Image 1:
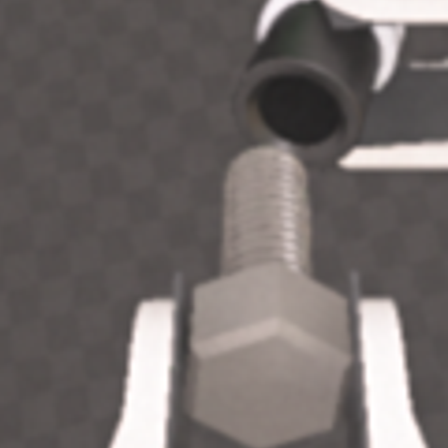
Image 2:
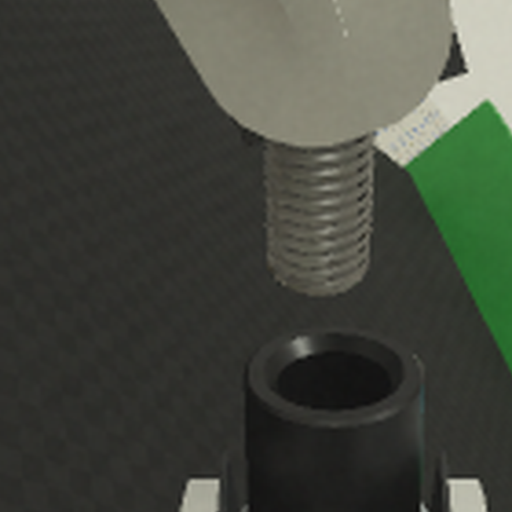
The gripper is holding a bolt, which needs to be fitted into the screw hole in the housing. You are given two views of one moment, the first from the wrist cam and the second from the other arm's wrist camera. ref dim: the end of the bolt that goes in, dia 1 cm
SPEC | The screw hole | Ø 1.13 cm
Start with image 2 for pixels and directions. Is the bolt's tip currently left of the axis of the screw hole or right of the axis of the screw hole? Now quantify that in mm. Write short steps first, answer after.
Tip at [318, 263], screw hole at [334, 369]
Gap along the axis ≈ 11.0 mm
Pushed straight in, it lands at [318, 364]
Its miss has a component of 15.4 px left
Scale that way ≈ 10.1 px/mm
Offset = 15.4 / 10.1 = 1.5 mm
Answer: Left, 1.5 mm
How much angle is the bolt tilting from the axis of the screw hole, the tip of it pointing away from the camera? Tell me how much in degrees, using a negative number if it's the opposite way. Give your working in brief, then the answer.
If it were straight, the bolt would be seen about 64° from end-on
It's seen about 49° from end-on
Its back end leans 64 - 49 = 15° towards the camera, so its tip points away from the camera
Answer: 15
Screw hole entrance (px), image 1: [295, 117]
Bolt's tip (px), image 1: [266, 177]
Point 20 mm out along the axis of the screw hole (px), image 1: [253, 219]
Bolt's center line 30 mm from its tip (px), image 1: [267, 385]
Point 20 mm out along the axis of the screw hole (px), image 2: [333, 178]
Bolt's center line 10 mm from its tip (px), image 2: [319, 179]
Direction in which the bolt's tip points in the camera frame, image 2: [-0.02, 0.86, 0.51]
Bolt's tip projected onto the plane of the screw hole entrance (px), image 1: [288, 125]
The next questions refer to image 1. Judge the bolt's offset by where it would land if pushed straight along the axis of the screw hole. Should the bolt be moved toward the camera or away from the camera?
toward the camera
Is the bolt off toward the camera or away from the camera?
away from the camera
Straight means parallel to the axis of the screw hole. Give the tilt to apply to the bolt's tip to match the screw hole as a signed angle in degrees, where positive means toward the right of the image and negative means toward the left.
+15°
